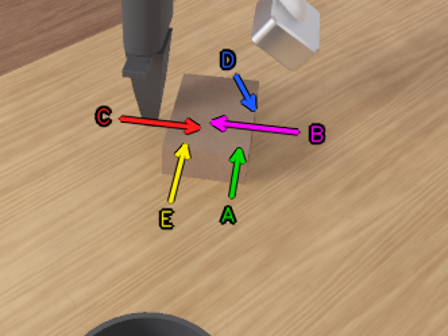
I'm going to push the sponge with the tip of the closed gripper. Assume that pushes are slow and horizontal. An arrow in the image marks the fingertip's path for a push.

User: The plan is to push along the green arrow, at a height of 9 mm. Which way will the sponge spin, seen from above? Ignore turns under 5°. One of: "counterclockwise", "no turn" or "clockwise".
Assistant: counterclockwise
